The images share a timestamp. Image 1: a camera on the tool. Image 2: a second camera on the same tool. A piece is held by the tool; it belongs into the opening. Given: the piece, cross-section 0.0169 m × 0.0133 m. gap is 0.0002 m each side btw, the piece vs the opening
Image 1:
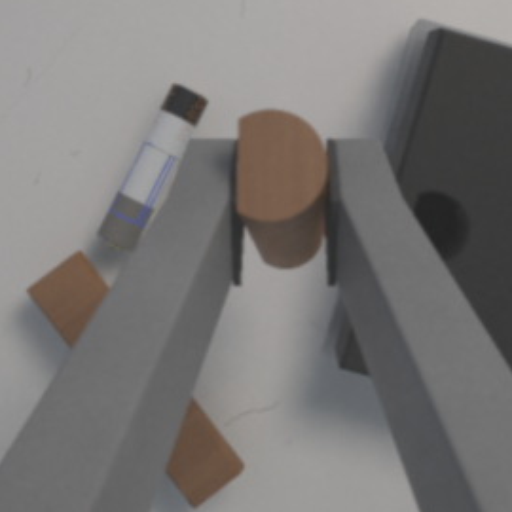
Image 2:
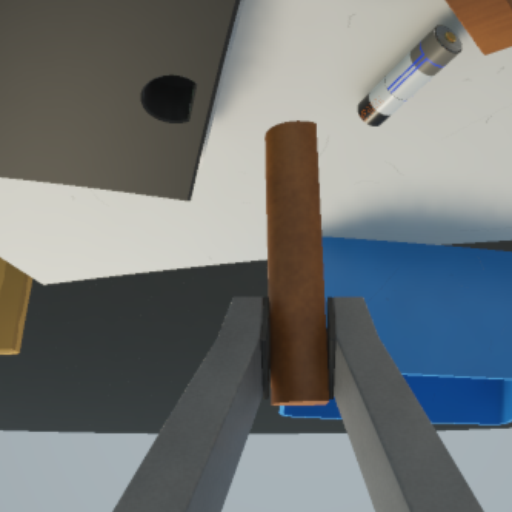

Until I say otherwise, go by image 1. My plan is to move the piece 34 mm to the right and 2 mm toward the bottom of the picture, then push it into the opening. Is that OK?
Not yet. Swing the piece's rear end 2° to the right and 17° toward the bottom of the picture, pivoting on its leading end. Turn it 16° clockwise, as seen from its rear end. Then make that move, and push it straight in.
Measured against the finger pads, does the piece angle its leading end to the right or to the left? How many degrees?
Right, 2°
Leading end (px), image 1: [285, 231]
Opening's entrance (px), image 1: [430, 229]
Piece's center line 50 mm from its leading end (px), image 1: [275, 188]
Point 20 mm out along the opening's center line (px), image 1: [445, 244]
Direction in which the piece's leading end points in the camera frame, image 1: [0.04, 0.17, 0.99]
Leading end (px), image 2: [297, 135]
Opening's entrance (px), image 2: [173, 99]
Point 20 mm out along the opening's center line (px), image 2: [164, 151]
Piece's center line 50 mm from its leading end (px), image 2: [304, 323]
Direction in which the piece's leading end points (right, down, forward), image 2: [-0.04, -0.99, 0.15]
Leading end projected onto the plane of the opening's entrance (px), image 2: [297, 101]
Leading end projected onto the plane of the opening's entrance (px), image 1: [285, 222]
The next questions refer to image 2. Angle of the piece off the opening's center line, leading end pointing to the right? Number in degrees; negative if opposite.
-4
